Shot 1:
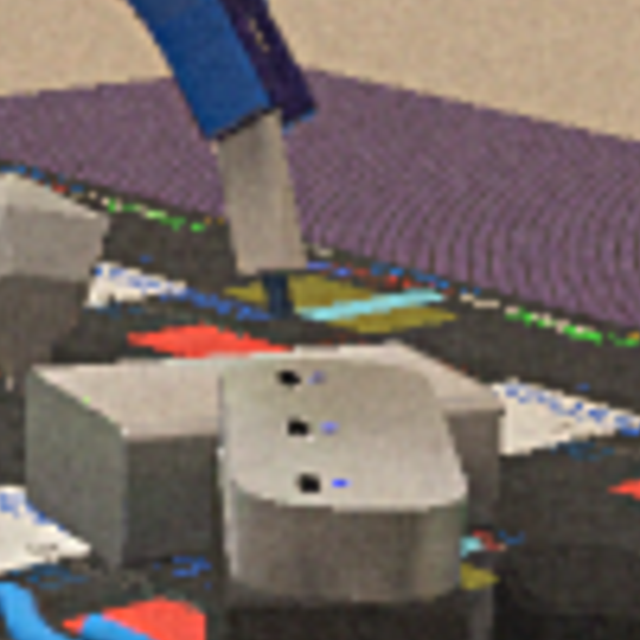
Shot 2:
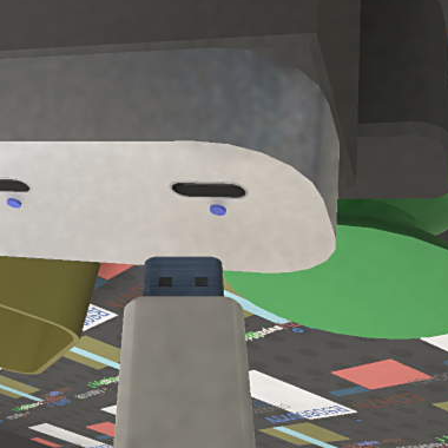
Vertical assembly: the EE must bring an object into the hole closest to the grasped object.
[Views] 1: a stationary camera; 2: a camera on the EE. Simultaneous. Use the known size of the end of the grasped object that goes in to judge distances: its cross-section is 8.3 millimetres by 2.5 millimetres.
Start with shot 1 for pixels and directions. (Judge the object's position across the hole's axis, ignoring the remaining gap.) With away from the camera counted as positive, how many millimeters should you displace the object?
0.8 mm
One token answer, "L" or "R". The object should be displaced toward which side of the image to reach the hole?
R
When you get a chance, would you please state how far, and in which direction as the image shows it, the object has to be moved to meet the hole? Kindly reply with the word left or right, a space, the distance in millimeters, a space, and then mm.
right 1.4 mm
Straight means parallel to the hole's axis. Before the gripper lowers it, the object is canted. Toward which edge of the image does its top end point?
Left
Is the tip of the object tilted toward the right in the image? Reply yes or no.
yes
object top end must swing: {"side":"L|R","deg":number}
{"side":"R","deg":14}
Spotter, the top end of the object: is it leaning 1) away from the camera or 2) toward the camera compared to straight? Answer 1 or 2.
1
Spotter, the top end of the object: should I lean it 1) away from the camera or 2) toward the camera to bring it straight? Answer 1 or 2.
2
